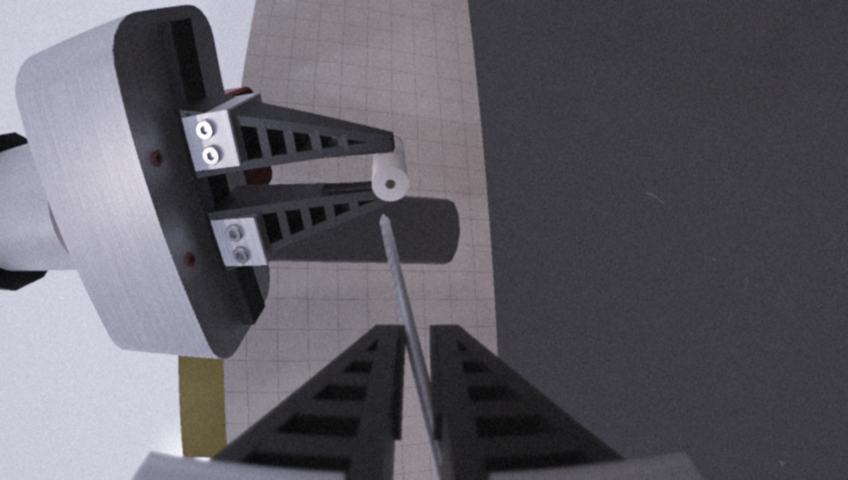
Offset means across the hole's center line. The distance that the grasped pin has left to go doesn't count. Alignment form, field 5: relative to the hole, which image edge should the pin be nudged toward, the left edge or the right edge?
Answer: Right edge
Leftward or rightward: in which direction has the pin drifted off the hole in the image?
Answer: Leftward
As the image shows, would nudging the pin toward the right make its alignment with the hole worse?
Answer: No
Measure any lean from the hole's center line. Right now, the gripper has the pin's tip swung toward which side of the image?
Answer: Left
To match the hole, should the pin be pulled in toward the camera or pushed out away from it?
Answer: Pulled in
